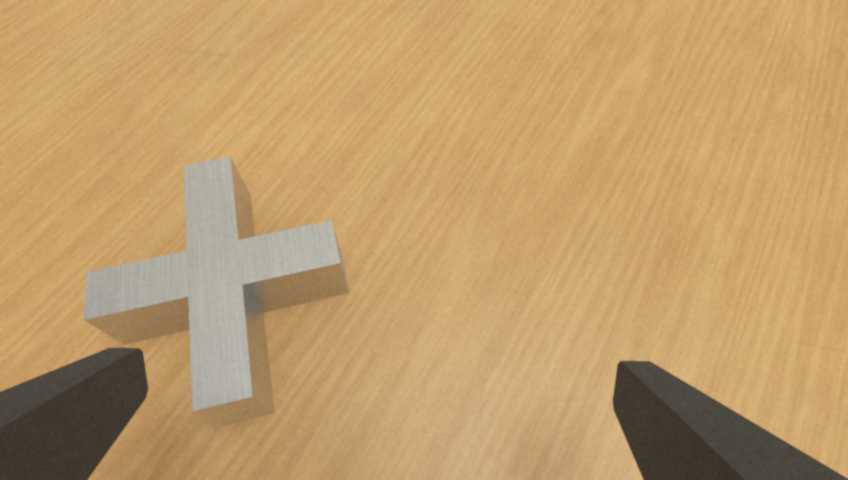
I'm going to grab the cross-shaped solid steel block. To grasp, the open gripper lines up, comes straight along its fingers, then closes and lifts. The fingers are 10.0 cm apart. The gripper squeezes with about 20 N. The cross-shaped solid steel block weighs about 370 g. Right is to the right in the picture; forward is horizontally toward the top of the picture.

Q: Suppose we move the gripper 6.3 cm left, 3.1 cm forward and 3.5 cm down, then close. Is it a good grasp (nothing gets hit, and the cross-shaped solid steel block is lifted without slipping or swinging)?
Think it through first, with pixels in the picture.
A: Open fingertips: (19, 298) and (348, 306)
Their height above the table: 1.4 cm
Way in: clear.
The fingers overlap it by 1.8 cm from their tips.
Width at the pads: 5.1 cm
Once gripped, the pads press on it about 15° from head-on.
Weight: about 370 g
Center of mass: (226, 283)
The pads can hold that.
Answer: Yes.

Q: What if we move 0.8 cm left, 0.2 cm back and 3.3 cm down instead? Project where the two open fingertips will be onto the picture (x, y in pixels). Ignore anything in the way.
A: (172, 407) and (546, 417)

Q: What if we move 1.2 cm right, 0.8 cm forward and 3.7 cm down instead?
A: (258, 374) and (611, 383)

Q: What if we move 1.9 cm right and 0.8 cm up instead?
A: (222, 360) and (723, 373)

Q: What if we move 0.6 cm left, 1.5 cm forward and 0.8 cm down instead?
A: (152, 314) and (567, 325)
